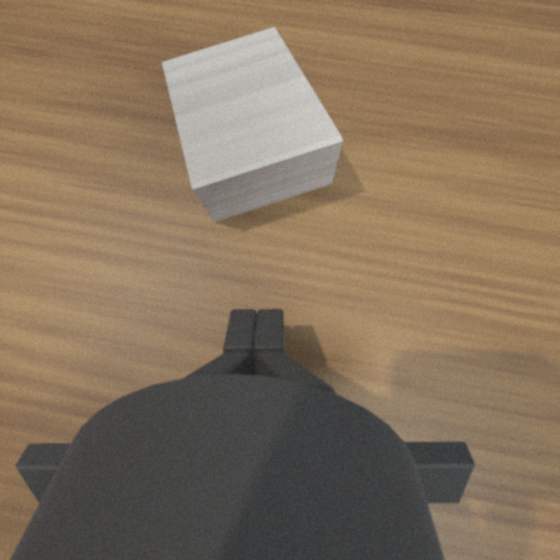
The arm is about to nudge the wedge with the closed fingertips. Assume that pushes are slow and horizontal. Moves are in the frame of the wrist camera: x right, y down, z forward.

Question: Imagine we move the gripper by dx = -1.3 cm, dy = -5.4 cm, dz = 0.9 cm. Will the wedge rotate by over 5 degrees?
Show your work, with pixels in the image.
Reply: The push goes from [258, 331] to [223, 171].
In the image, it goes mostly up.
The center of mass is at [249, 129]. Projected to the push's height, it's at [247, 114].
The push's line passes left of the center of mass.
Pushing up, left of the center of mass, turns it clockwise.
Answer: Yes.
